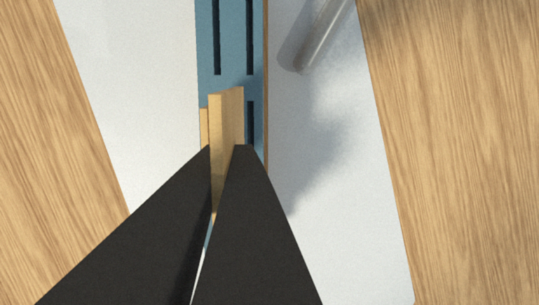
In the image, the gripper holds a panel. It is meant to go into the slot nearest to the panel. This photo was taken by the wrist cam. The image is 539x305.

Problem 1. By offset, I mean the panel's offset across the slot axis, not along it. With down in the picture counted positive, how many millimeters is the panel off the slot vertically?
-10 mm

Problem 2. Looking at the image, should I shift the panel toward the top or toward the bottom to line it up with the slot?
Shift it toward the bottom of the image.

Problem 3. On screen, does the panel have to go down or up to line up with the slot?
Down

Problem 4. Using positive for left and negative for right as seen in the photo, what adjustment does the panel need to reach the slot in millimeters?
-3 mm

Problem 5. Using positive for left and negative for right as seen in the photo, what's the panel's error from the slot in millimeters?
+3 mm

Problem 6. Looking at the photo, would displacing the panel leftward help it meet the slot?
No
